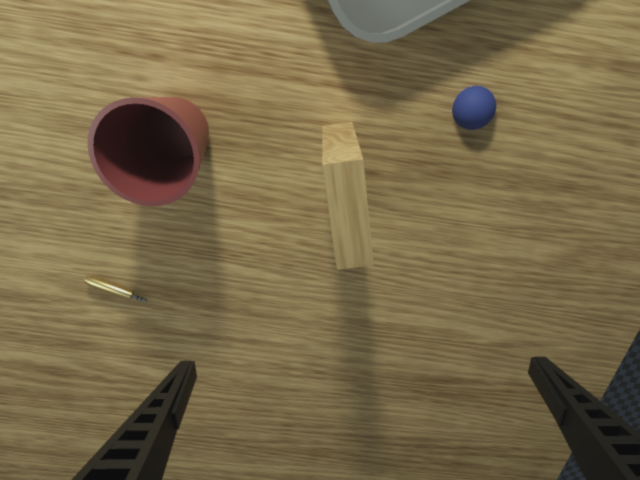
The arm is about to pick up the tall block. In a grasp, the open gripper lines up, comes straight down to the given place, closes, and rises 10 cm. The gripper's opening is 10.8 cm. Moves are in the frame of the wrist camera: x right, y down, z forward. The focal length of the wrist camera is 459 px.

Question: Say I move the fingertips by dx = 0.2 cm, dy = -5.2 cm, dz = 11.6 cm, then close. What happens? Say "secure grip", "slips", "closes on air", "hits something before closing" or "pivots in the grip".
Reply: closes on air

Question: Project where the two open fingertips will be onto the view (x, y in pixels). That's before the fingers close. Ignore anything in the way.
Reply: (253, 222) and (441, 219)

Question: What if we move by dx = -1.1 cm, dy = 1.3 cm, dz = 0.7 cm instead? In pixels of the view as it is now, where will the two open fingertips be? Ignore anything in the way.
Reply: (170, 401) and (487, 398)

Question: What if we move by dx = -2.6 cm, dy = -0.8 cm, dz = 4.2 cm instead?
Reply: (160, 322) and (420, 319)

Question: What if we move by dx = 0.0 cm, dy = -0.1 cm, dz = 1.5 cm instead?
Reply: (207, 355) and (509, 351)

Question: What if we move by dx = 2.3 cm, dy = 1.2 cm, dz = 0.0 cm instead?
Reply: (267, 405) and (600, 402)
